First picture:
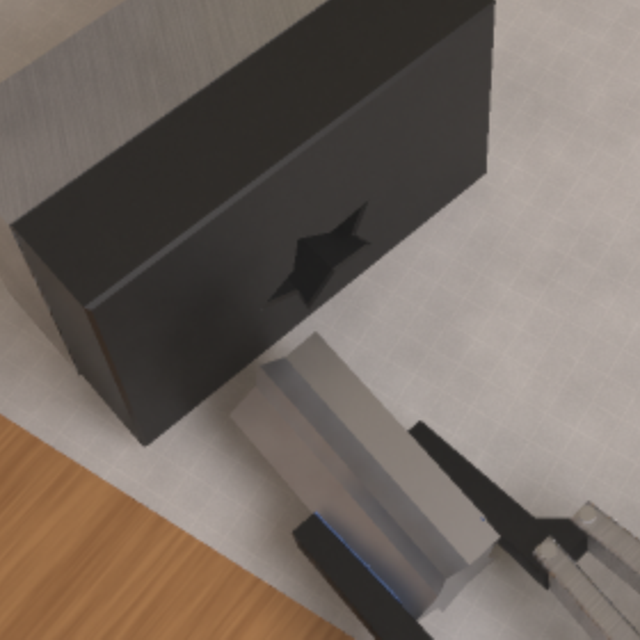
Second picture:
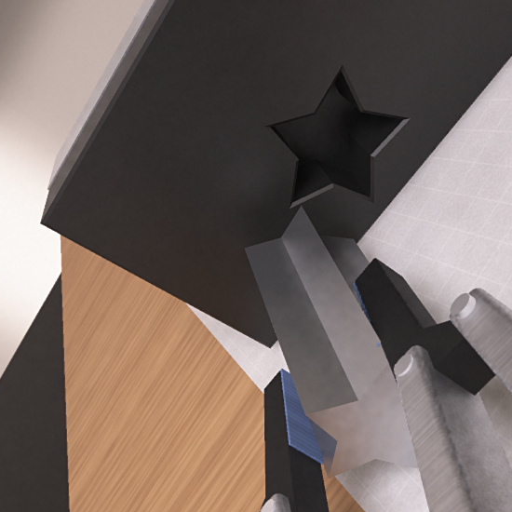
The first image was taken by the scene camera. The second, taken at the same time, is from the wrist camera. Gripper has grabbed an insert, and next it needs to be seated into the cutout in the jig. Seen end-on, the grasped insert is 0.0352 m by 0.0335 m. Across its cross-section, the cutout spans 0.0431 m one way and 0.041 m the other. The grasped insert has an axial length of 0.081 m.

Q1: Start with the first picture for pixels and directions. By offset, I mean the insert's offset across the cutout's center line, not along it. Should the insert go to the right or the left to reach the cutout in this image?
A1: The right
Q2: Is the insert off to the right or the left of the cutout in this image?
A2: The left
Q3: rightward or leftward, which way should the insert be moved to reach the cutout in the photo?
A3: rightward
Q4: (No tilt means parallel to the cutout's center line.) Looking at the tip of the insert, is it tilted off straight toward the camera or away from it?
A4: Toward
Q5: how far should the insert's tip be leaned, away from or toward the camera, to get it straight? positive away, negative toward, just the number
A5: +2°
